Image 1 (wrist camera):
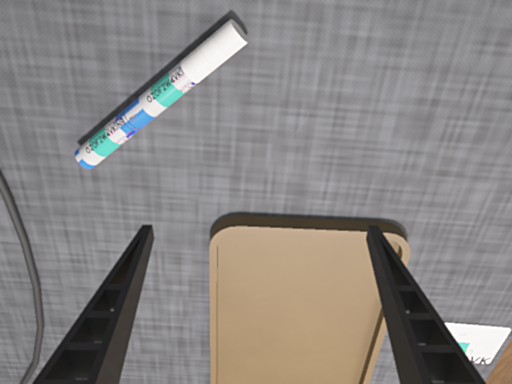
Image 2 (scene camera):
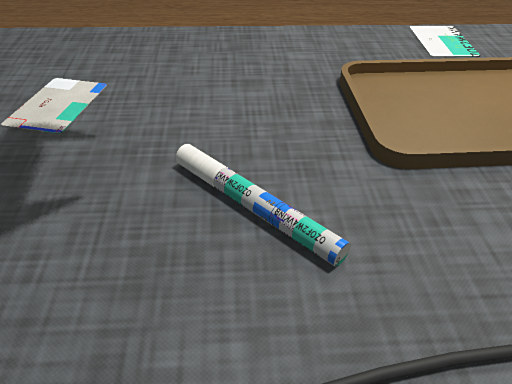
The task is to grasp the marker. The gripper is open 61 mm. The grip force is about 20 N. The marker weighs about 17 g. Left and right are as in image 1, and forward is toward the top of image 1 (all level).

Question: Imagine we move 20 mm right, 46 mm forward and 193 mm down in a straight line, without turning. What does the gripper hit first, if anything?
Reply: The table
